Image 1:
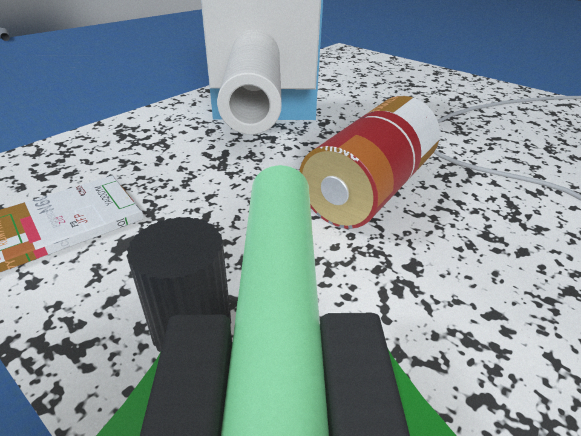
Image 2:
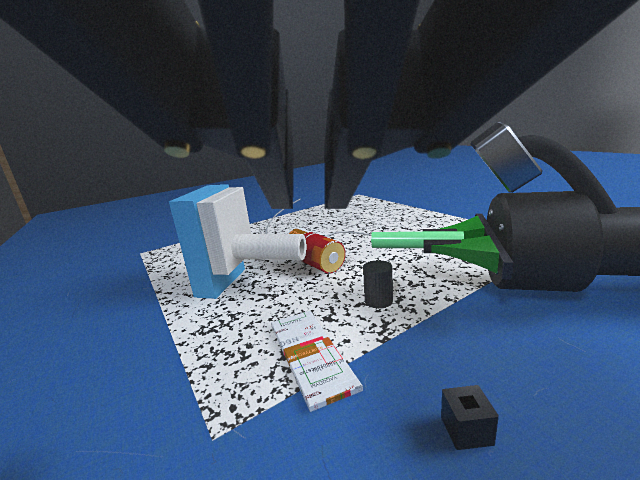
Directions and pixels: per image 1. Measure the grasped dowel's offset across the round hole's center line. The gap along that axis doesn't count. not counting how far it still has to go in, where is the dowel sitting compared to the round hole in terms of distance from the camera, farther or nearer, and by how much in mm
nearer, 3 mm
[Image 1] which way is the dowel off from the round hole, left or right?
right
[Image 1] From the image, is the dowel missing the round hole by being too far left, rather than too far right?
No
